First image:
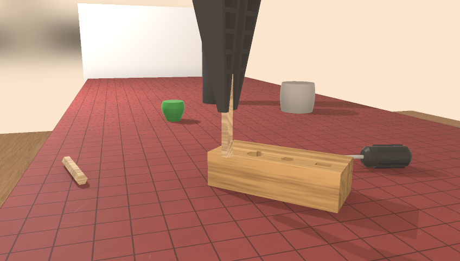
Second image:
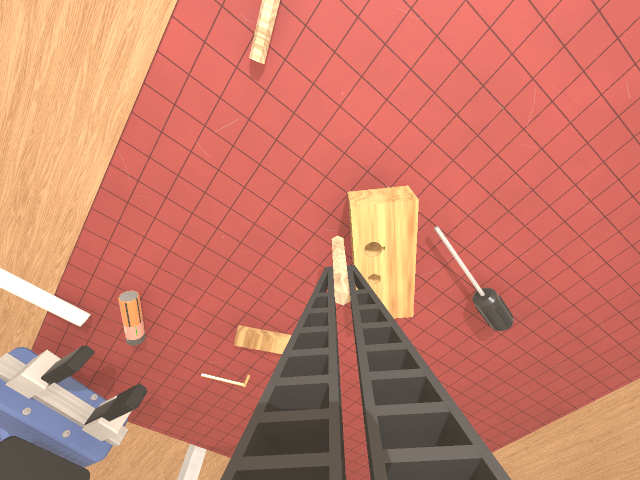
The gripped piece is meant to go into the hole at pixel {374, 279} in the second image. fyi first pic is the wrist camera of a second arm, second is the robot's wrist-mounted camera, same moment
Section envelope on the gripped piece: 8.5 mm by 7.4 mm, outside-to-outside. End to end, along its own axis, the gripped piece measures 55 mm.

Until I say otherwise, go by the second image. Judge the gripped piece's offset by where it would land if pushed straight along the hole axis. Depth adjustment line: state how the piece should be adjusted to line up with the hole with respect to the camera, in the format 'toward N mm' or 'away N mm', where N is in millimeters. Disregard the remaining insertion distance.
away 37 mm

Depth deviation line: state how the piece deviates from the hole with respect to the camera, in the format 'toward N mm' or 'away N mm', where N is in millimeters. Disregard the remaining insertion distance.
toward 37 mm

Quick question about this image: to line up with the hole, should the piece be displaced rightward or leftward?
It should be displaced rightward.
